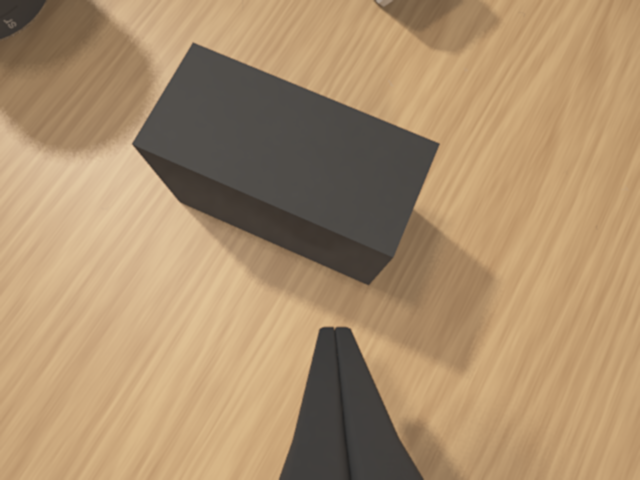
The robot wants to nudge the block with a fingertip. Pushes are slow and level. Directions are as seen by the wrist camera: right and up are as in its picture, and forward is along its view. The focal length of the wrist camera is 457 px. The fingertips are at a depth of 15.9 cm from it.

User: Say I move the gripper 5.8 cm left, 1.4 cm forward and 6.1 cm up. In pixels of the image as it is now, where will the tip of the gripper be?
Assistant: (179, 162)

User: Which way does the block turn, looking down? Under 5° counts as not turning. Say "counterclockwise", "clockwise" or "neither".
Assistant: clockwise

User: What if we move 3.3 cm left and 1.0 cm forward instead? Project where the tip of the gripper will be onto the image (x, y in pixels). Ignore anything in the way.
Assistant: (245, 325)

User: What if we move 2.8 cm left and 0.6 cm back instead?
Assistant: (253, 335)
